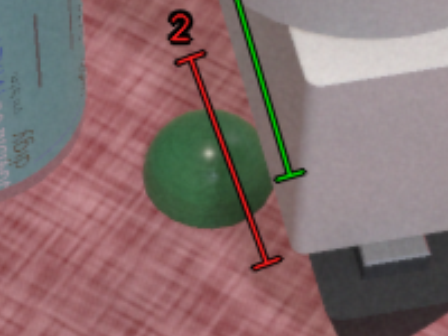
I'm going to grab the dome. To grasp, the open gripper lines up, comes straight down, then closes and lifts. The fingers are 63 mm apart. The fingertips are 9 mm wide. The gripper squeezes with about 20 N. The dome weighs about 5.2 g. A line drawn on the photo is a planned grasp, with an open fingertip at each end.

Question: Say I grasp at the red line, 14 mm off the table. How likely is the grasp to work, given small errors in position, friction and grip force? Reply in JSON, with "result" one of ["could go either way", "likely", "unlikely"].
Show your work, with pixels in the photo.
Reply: Open fingertips: (190, 58) and (266, 263)
Way in: clear.
The fingers overlap it by 3 mm from their tips.
They meet a corner or a slope.
That's too steep for friction to hold.
Answer: {"result": "unlikely"}
